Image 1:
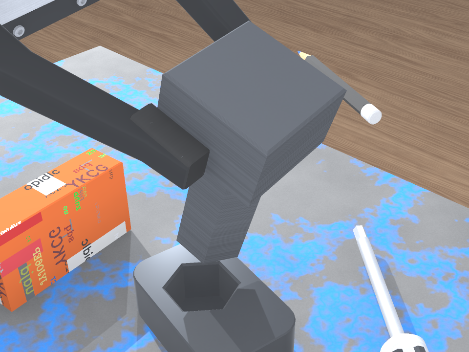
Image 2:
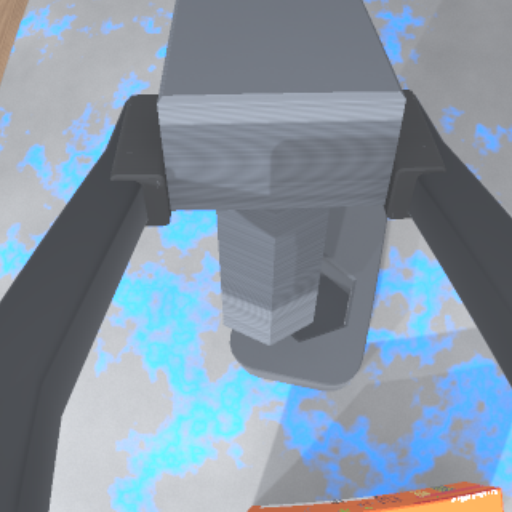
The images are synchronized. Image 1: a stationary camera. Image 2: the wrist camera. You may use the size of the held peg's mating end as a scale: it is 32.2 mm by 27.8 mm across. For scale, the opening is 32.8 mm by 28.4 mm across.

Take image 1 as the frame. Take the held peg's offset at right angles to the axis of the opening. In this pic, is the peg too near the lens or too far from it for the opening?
Too far

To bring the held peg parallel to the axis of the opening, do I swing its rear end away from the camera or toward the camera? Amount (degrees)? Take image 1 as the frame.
Away, 18°

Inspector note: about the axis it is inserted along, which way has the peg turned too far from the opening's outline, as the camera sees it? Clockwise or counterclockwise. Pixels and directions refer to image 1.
counterclockwise

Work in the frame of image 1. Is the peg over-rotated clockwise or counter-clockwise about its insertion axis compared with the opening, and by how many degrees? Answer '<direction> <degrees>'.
counter-clockwise 17

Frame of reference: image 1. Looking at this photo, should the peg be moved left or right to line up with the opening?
It should be moved left.

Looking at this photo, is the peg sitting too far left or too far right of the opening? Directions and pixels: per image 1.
It's sitting too far right.

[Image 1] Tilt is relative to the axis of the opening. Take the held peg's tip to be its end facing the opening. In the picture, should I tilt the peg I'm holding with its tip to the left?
No

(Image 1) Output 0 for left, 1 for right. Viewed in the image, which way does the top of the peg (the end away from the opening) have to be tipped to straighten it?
0
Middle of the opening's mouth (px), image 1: [201, 285]
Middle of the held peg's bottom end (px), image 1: [210, 233]
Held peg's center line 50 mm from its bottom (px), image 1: [232, 164]
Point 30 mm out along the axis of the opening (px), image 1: [198, 232]
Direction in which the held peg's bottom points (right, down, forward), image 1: [-0.19, 0.60, 0.77]
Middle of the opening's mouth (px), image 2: [309, 294]
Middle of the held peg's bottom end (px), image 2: [267, 303]
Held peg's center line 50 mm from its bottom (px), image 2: [271, 192]
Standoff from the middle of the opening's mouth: 17.1 mm
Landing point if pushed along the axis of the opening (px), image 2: [270, 314]
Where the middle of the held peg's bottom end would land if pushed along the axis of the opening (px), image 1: [212, 262]

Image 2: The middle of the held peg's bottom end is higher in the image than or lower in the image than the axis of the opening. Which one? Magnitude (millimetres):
Lower, 6.7 mm

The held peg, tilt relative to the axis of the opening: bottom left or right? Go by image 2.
Left
